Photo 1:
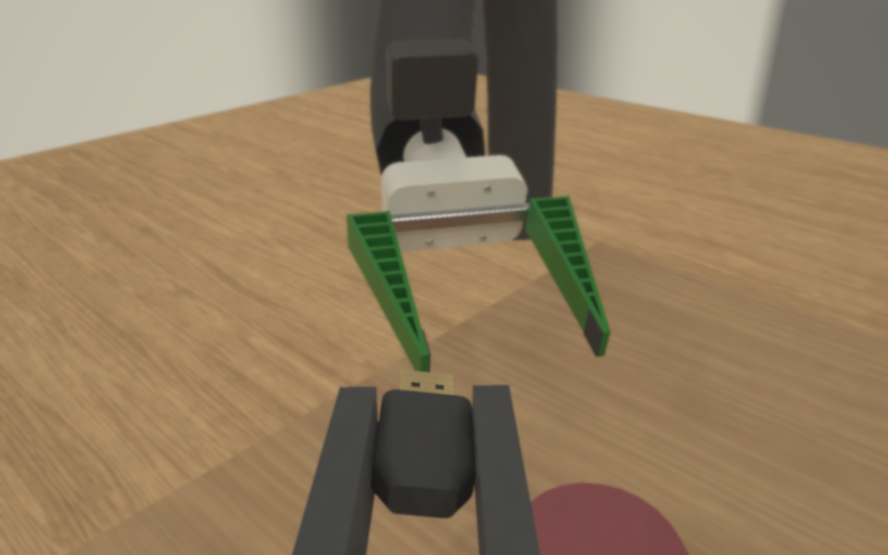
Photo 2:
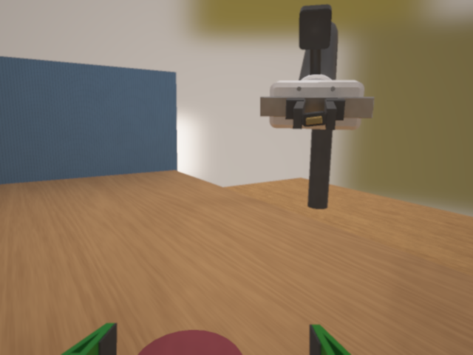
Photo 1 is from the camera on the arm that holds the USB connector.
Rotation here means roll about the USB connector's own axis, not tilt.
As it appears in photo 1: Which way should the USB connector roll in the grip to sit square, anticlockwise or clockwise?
Anticlockwise

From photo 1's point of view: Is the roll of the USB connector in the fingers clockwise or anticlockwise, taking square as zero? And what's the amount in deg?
Clockwise, 8 degrees

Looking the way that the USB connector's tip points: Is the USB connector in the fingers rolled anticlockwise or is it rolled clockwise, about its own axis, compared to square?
Clockwise
